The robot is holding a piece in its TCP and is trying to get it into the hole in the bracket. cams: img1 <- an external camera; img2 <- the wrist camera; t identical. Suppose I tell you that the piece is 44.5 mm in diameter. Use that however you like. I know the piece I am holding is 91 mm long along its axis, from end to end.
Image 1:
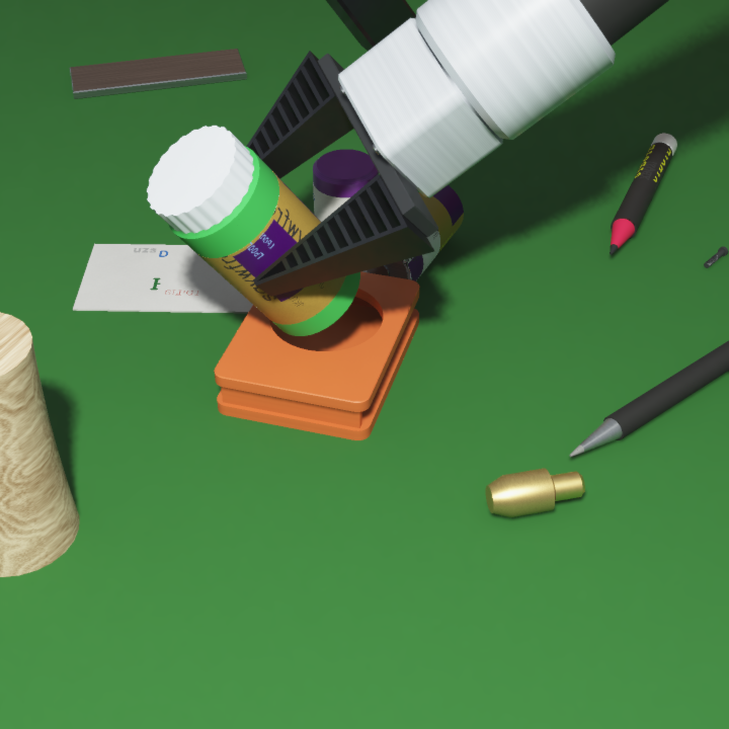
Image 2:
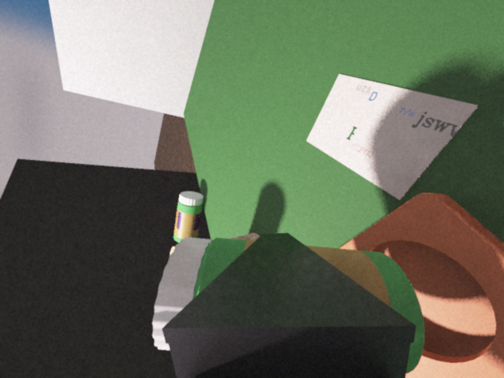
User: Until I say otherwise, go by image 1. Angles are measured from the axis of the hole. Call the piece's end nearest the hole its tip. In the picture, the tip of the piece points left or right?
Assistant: right
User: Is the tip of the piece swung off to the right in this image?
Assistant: Yes.
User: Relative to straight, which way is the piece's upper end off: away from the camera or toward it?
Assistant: Its upper end is off toward the camera.
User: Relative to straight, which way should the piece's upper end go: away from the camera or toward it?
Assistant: Its upper end should go away from the camera.
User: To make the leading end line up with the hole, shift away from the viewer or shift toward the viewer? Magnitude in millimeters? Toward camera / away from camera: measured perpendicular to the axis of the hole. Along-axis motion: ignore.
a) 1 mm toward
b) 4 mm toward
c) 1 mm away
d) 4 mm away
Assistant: d
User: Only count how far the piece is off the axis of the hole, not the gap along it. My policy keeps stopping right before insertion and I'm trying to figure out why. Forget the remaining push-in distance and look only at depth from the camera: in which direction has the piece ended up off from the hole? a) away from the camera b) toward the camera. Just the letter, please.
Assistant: b
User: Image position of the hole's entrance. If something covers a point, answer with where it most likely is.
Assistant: (326, 316)
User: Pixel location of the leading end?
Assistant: (318, 293)
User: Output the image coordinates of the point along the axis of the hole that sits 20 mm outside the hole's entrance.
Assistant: (325, 278)
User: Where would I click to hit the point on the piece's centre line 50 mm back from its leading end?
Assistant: (251, 229)
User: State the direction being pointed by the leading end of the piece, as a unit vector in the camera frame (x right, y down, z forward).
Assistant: [0.51, 0.48, 0.71]
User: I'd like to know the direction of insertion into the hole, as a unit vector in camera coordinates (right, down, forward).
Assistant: [0.01, 0.78, 0.63]
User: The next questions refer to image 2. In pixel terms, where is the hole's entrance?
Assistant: (411, 295)
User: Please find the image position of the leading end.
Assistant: (385, 305)
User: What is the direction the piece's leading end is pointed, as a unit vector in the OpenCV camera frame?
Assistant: [1.00, 0.09, 0.01]
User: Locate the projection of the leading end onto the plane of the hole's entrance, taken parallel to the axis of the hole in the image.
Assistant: (399, 295)
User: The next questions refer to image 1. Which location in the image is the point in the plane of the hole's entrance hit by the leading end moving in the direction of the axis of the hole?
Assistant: (319, 322)
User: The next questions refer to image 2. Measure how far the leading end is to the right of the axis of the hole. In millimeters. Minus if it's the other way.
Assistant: -5
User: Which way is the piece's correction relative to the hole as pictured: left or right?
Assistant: Right
